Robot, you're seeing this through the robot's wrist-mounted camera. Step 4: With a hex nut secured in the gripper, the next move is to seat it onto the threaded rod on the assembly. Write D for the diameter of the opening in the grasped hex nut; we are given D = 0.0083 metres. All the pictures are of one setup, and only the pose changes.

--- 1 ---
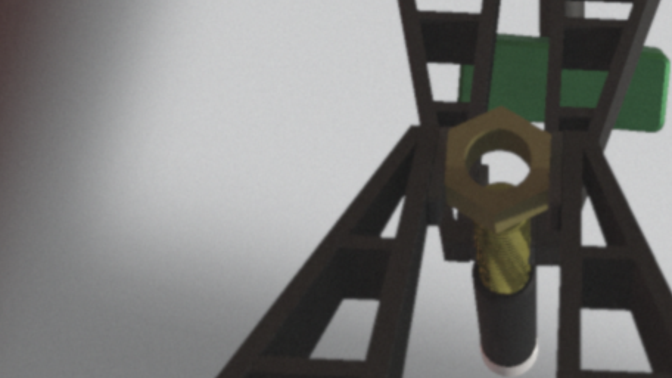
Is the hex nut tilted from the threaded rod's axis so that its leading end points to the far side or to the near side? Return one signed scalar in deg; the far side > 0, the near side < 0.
0

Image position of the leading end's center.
[499, 180]

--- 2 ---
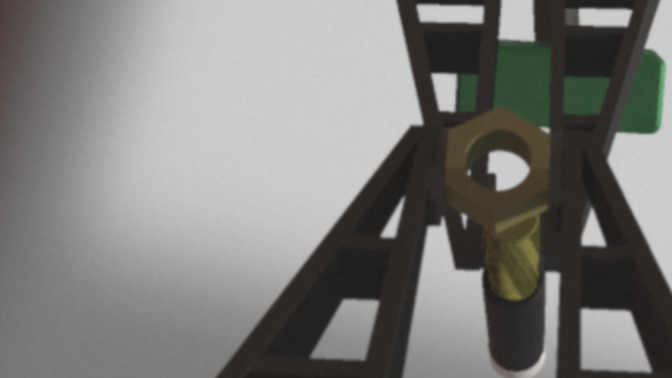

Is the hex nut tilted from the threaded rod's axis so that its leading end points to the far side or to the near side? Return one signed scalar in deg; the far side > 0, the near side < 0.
0

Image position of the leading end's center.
[499, 180]

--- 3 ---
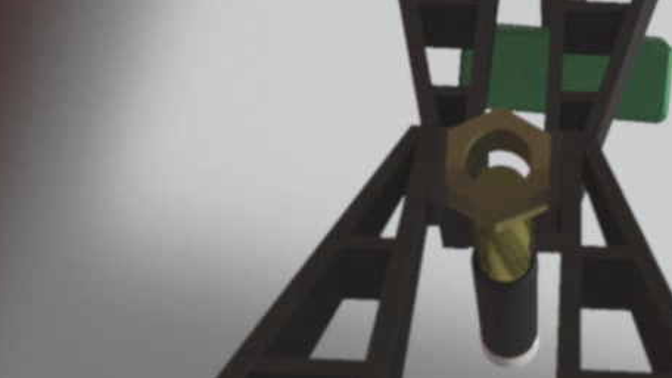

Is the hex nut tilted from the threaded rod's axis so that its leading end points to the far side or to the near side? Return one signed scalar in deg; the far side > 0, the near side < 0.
0

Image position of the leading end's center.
[499, 180]

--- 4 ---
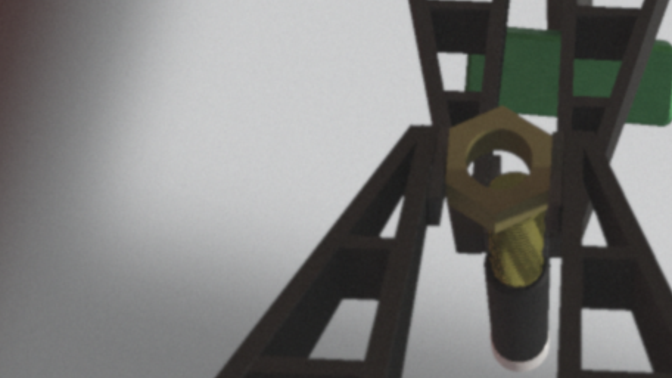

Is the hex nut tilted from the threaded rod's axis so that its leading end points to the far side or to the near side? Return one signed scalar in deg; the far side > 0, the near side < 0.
0

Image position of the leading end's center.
[498, 180]

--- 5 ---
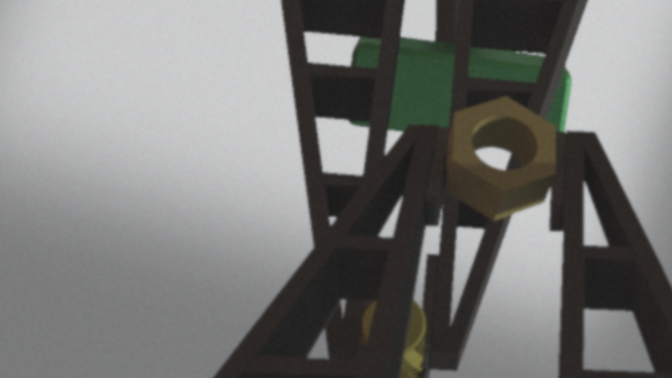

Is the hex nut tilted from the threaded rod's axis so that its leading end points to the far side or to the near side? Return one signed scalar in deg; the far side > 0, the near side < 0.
-16

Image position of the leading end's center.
[494, 174]

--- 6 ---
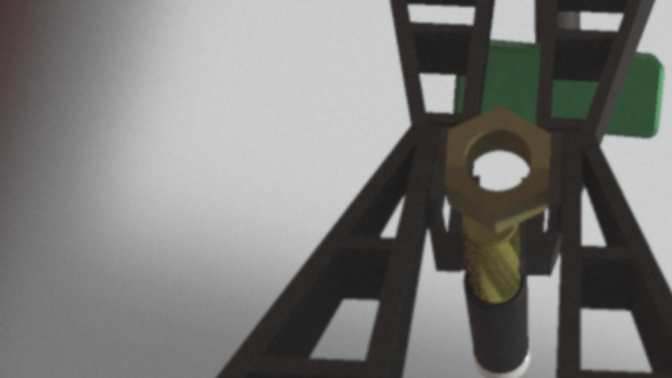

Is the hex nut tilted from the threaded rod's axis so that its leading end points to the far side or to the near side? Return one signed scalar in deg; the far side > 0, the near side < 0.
0

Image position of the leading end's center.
[499, 180]

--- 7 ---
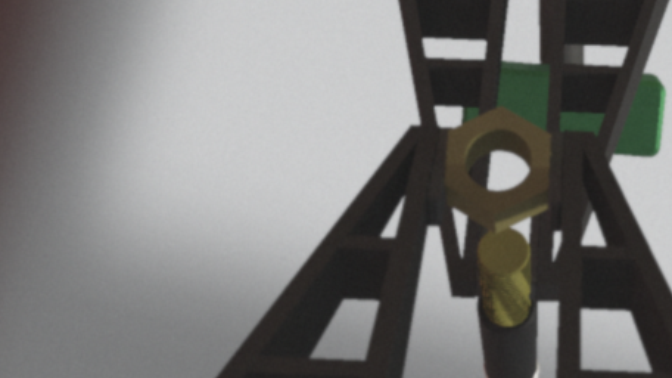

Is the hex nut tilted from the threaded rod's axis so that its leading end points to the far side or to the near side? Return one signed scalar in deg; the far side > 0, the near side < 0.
0

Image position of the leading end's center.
[499, 180]

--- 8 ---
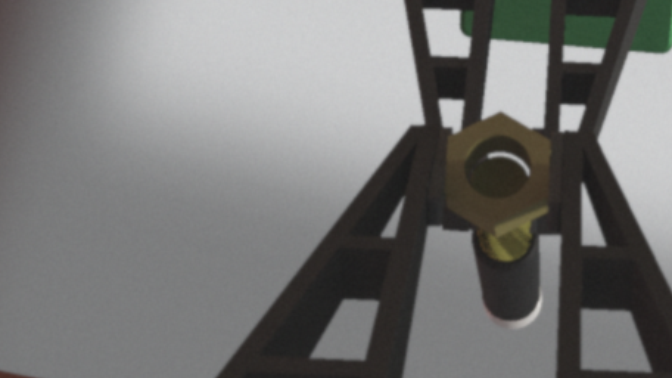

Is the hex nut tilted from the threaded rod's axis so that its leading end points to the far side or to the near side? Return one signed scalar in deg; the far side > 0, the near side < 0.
0

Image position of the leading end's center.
[499, 183]
